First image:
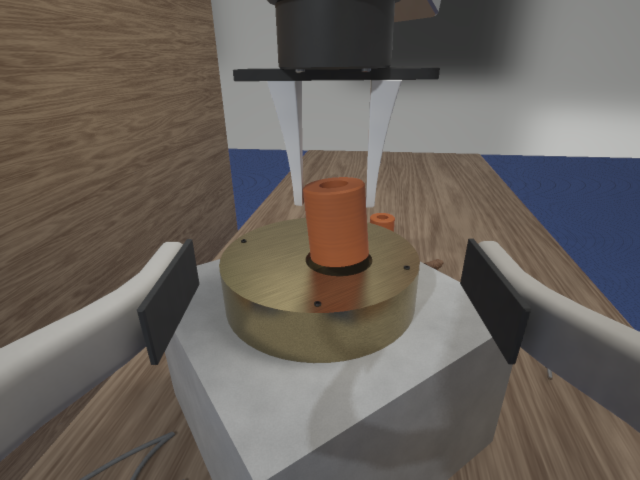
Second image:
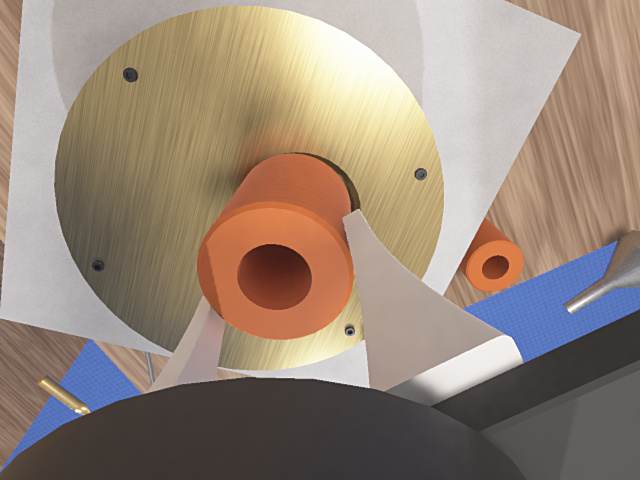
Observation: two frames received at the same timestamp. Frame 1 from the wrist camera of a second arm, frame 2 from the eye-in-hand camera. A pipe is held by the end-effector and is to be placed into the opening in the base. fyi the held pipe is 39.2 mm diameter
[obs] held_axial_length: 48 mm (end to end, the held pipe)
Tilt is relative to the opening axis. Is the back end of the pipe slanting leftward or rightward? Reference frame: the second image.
It slants leftward.

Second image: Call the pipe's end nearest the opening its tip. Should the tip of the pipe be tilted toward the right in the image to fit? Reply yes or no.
no

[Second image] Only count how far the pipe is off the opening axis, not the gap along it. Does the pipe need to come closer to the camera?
No.

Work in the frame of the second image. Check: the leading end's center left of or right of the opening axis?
left

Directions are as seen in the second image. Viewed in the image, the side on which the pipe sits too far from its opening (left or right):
Left

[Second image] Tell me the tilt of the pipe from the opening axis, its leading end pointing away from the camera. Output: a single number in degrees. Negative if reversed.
0

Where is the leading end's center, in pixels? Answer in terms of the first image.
[339, 253]

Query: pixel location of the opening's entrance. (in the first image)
[338, 259]

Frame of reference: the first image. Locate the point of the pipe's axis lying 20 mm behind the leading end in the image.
[337, 226]

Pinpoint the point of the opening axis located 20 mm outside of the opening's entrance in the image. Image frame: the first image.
[339, 231]

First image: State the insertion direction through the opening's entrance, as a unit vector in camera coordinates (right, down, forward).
[0.01, 0.90, 0.43]

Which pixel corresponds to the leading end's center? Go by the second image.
[294, 209]

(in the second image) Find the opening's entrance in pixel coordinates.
[297, 215]

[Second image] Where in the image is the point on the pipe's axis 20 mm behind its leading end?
[287, 232]

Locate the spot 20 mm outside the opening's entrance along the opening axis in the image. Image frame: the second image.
[298, 238]

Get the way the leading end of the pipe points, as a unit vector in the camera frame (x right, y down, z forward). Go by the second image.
[0.05, -0.41, 0.91]

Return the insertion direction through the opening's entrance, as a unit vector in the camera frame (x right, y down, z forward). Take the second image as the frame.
[-0.06, -0.41, 0.91]

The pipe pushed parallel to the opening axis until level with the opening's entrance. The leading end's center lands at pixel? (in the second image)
[294, 207]

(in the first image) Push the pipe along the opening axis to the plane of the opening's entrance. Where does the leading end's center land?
[339, 256]

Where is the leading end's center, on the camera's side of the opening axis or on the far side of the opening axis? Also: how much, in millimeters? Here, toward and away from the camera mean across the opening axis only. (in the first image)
3.2 mm to the far side

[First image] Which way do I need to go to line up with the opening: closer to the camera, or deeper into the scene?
Closer to the camera.

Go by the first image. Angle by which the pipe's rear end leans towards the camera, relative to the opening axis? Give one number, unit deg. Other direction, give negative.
-3

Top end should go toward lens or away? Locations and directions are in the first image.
toward
